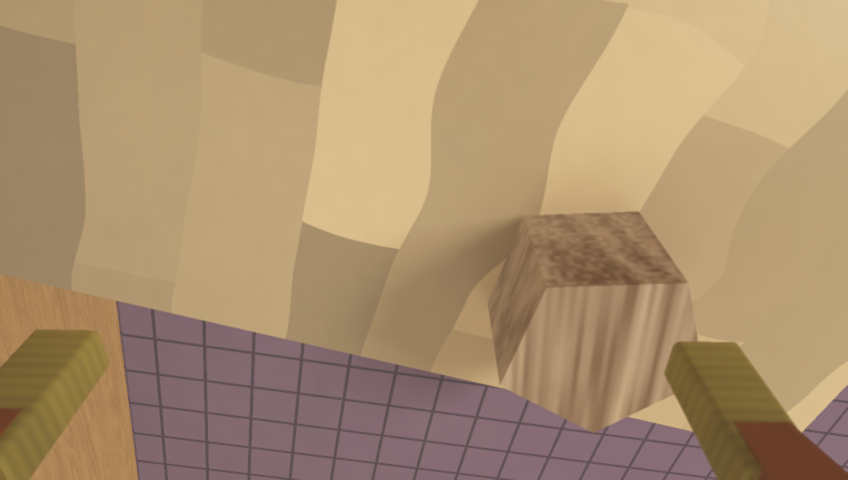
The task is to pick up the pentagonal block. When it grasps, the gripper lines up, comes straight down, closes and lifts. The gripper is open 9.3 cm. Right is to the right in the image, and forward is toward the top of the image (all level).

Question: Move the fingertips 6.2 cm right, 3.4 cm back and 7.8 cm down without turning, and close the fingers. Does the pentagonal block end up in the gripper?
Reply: Yes

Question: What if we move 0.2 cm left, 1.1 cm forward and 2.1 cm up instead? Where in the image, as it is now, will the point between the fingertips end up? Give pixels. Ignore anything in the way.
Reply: (355, 406)

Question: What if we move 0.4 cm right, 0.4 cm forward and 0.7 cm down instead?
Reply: (412, 310)

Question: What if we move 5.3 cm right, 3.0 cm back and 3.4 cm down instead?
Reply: (617, 350)
